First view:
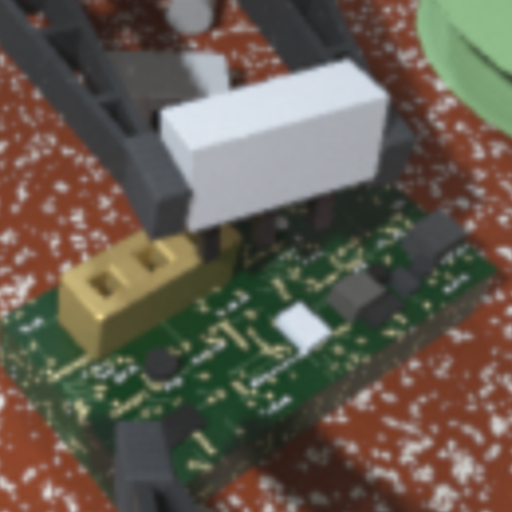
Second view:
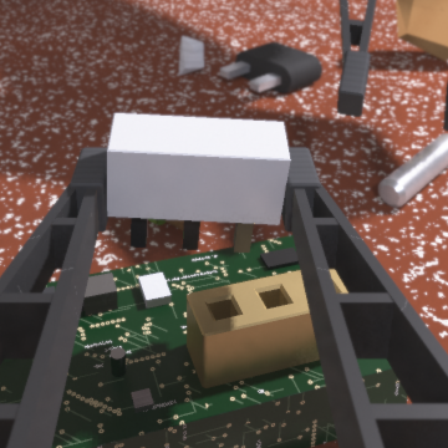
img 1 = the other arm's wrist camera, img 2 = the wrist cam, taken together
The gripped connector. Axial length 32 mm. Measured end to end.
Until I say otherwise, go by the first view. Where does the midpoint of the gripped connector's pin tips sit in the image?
(262, 239)
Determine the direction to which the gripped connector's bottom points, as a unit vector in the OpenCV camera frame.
[0.09, 0.73, 0.68]
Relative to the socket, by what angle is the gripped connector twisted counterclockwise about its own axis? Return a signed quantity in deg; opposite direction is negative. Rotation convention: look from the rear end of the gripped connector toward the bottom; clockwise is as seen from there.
-17
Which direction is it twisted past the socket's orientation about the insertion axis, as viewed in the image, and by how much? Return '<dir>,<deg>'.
clockwise,17
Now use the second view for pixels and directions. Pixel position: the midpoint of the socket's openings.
(273, 296)
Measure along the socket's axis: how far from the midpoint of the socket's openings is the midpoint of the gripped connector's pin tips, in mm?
7.7 mm
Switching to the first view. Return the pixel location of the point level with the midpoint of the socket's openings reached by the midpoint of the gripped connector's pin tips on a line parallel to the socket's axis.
(255, 264)
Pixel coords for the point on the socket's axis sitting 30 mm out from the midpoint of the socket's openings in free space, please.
(172, 149)
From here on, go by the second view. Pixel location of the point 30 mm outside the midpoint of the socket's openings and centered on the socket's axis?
(279, 180)
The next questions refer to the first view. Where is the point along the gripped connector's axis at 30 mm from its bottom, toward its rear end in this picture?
(273, 111)
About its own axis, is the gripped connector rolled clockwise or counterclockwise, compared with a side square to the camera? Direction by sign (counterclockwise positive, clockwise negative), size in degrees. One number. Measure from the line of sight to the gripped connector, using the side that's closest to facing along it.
+30
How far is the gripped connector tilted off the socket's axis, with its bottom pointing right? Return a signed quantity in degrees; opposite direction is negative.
+9
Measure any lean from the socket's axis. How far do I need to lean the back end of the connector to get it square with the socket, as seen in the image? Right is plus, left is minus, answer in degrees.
9°
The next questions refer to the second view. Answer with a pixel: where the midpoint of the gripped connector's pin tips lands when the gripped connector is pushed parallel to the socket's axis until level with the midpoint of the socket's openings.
(190, 271)
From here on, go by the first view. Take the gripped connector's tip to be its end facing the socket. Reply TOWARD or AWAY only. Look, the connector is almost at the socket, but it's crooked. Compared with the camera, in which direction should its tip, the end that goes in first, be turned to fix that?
AWAY
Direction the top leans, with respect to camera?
Away from the camera.
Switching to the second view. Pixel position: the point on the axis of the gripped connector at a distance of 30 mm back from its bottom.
(198, 142)
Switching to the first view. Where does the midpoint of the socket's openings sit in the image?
(153, 255)
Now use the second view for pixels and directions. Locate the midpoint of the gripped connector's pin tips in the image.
(190, 244)
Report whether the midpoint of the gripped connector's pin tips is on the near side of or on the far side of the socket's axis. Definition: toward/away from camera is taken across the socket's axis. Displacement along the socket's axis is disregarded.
far side
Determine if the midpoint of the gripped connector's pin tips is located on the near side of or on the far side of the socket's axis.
far side
